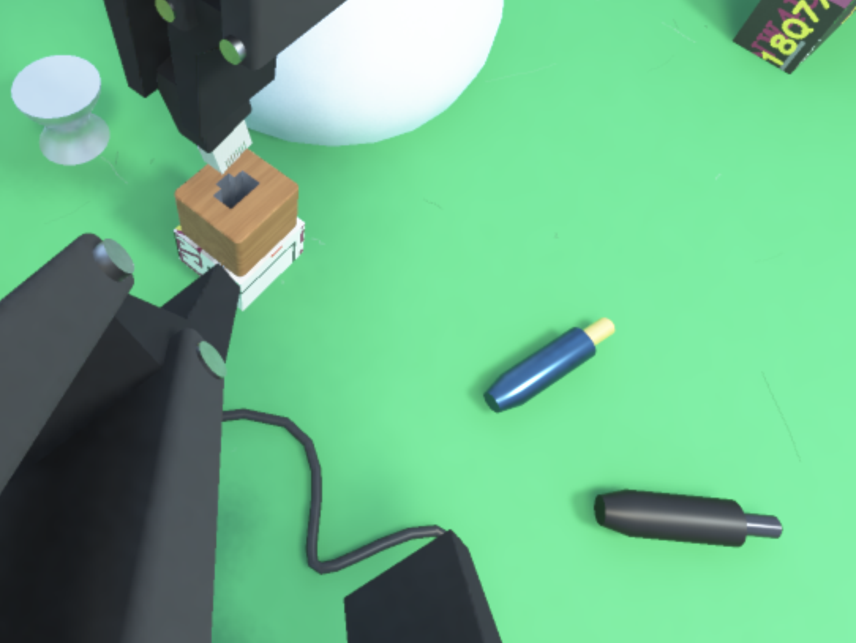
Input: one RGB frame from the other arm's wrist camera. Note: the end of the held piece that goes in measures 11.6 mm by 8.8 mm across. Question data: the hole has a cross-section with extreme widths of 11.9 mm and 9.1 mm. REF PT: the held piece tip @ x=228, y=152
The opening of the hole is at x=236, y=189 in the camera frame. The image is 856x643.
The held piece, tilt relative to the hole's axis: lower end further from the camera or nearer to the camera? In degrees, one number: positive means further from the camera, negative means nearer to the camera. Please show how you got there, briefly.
Lower end at x=228, y=152
10 mm back along its center line: x=220, y=132
If it were straight, that would be at x=226, y=127
The difference has a component of 4.0 px nearer to the camera
At about 3.05 px/mm, that's 4.0 / 3.05 = 1.3 mm
Its back end leans asin(1.3 / 10) = 7° that way, so its lower end points further from the camera
So: 7
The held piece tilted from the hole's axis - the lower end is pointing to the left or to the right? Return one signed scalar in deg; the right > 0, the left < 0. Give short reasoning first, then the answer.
Lower end at x=228, y=152
10 mm back along its center line: x=220, y=132
If it were straight, that would be at x=226, y=127
The difference has a component of 6.3 px to the left
At about 4.02 px/mm, that's 6.3 / 4.02 = 1.6 mm
Its back end leans asin(1.6 / 10) = 9° that way, so its lower end points to the right
So: 9
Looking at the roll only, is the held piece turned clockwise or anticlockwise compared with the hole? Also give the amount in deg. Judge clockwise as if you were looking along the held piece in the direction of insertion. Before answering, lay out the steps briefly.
Across its lower end, its midline runs from x=213, y=168 to x=242, y=137
Matched to the hole, that would run from x=213, y=168 to x=242, y=137
So it's rolled about 0°
So: 0°
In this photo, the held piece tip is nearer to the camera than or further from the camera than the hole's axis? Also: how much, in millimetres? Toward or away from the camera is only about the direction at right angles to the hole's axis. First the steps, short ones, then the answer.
Lower end at x=228, y=152, hole at x=236, y=189
Gap along the axis ≈ 14.2 mm
Pushed straight in, it lands at x=230, y=184
Its miss has a component of 5.3 px further from the camera
Scale that way ≈ 2.91 px/mm
Offset = 5.3 / 2.91 = 1.8 mm
So: 1.8 mm further
